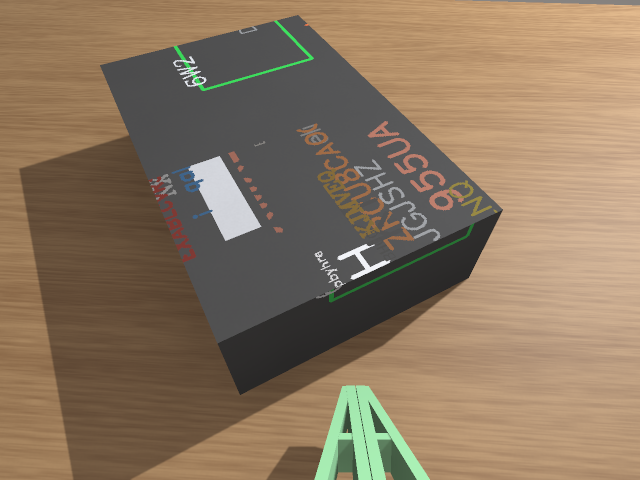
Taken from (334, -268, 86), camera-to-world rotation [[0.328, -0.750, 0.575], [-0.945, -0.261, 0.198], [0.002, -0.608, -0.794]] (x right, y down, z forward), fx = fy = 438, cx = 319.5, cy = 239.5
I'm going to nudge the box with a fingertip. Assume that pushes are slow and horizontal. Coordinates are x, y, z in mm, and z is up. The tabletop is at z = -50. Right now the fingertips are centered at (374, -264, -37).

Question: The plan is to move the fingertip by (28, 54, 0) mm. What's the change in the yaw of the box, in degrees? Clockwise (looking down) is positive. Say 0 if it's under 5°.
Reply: 18

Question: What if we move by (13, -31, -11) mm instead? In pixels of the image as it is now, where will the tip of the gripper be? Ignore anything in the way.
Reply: (465, 404)

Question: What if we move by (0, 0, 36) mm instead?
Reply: (366, 344)
